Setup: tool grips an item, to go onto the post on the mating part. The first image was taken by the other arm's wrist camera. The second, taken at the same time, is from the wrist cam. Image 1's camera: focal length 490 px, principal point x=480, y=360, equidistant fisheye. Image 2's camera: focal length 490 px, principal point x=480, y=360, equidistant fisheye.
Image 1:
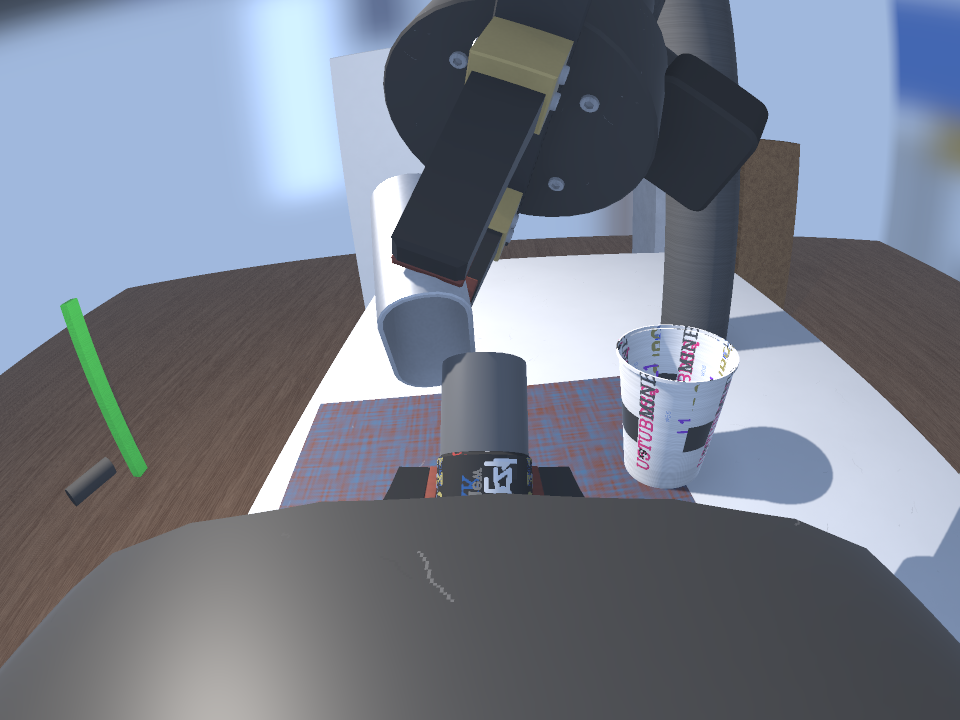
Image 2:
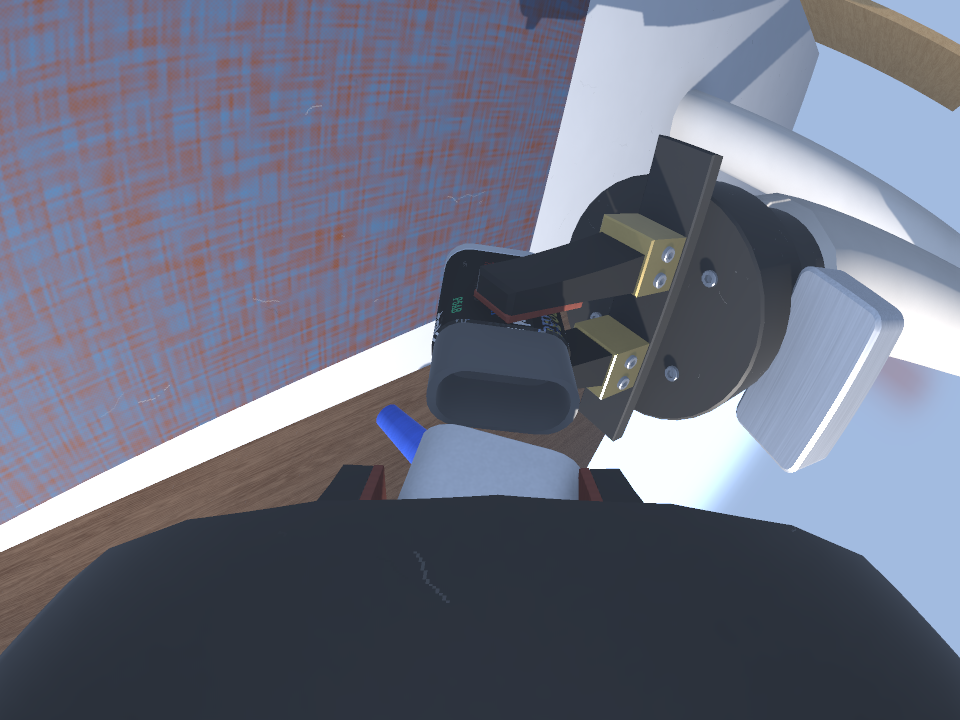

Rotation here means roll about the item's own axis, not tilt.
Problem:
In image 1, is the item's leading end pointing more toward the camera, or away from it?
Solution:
toward

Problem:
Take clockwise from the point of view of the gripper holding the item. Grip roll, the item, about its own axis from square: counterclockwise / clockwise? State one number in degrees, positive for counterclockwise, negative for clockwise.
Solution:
-7.2
